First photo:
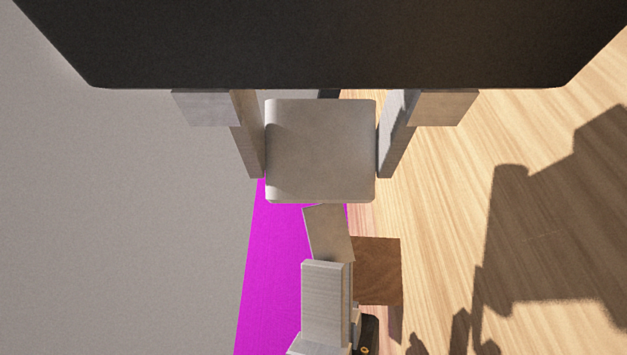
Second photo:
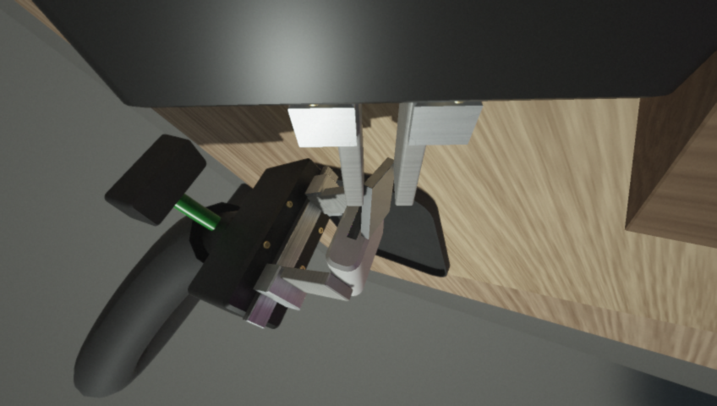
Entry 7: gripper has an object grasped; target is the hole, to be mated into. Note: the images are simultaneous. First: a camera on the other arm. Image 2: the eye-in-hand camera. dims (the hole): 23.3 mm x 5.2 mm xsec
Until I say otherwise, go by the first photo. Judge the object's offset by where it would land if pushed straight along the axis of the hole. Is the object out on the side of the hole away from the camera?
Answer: Yes
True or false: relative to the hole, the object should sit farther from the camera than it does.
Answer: False
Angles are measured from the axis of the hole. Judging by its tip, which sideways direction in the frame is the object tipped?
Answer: Left
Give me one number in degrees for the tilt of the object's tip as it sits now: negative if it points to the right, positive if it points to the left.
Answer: +12°
